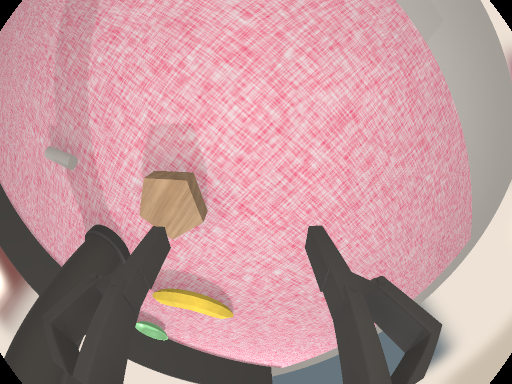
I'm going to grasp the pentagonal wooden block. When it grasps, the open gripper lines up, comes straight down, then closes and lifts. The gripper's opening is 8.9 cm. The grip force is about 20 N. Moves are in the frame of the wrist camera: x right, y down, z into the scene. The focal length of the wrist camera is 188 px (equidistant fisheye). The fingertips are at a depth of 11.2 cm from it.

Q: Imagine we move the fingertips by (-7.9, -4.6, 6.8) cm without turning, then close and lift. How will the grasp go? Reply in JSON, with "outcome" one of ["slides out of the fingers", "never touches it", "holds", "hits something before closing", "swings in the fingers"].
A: {"outcome": "holds"}

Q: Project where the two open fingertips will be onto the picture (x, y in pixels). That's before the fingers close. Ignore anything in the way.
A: (133, 177) and (208, 174)

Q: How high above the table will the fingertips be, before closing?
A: 1.6 cm

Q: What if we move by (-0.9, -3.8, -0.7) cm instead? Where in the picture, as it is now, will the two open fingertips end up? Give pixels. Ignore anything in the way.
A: (149, 178) and (296, 175)

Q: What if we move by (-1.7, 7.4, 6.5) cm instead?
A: (186, 288) and (269, 290)

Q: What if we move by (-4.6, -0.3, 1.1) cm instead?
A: (124, 226) and (234, 230)

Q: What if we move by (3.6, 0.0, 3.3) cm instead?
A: (229, 229) and (336, 225)
